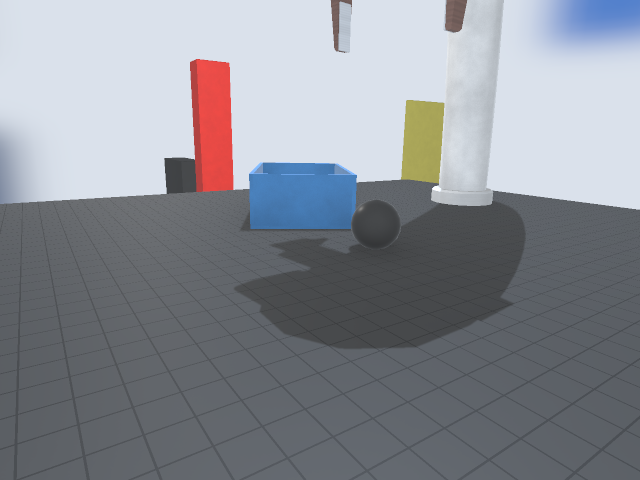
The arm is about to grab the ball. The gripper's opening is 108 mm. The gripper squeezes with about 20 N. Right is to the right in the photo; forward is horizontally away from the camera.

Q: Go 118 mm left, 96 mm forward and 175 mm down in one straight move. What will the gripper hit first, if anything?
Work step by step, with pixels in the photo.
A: Path of the gripper's tip: (390, 42) to (264, 224)
Height above the table: 171 mm to -4 mm
After 162 mm, a finger hits the tray at (256, 169).
Answer: The tray
